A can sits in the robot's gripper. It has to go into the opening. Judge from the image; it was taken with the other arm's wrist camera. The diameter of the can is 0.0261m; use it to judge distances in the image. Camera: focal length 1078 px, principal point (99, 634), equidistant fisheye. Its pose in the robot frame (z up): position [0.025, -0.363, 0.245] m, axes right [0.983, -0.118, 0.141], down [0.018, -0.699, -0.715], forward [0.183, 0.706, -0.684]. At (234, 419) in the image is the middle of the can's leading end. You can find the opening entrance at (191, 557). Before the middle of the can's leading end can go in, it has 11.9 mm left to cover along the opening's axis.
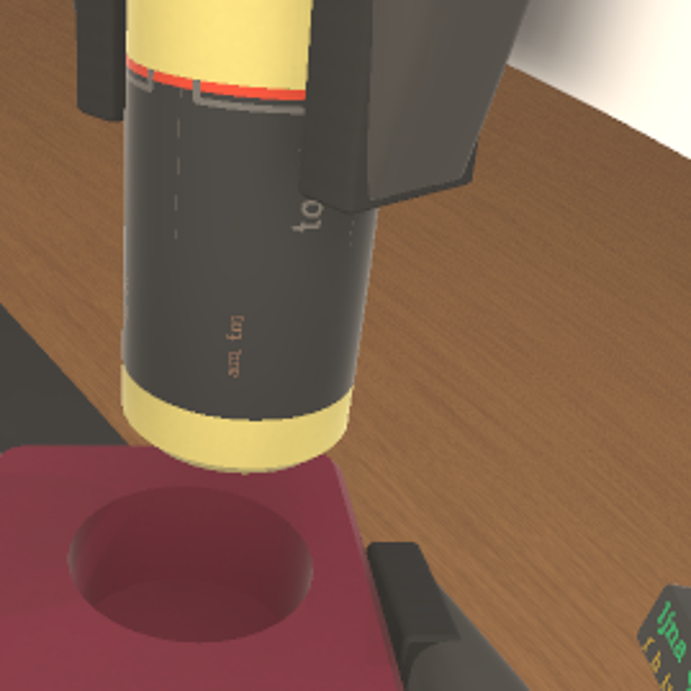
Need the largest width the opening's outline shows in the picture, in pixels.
244 px
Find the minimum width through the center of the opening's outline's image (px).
155 px
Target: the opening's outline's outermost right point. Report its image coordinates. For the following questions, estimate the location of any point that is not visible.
(312, 568)
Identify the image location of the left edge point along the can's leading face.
(139, 411)
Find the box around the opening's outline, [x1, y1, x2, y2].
[69, 487, 312, 641]
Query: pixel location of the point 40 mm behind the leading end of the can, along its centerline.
(259, 82)
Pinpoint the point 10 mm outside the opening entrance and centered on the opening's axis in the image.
(195, 486)
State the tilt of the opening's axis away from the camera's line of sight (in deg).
50.9°
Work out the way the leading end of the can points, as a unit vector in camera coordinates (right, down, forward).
[0.00, 0.73, 0.69]
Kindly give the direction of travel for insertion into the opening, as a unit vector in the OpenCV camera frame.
[0.00, 0.73, 0.69]
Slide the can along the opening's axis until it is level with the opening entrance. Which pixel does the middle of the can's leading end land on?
(227, 501)
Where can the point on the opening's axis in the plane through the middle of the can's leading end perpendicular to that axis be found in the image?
(196, 472)
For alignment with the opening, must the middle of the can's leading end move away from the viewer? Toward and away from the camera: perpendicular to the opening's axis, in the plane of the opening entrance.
no
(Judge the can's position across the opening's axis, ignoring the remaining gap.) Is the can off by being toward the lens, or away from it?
Away from the lens, 12 mm.
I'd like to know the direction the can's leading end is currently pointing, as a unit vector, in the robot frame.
[0.14, -0.02, -0.99]
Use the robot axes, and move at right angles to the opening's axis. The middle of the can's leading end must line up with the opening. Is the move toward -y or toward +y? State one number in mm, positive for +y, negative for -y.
-10
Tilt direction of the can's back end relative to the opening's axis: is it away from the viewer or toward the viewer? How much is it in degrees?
0.0°
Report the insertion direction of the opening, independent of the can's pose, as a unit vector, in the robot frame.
[0.14, -0.02, -0.99]
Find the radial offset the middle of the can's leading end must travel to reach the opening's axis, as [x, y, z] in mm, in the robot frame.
[-6.4, -10.3, -0.7]
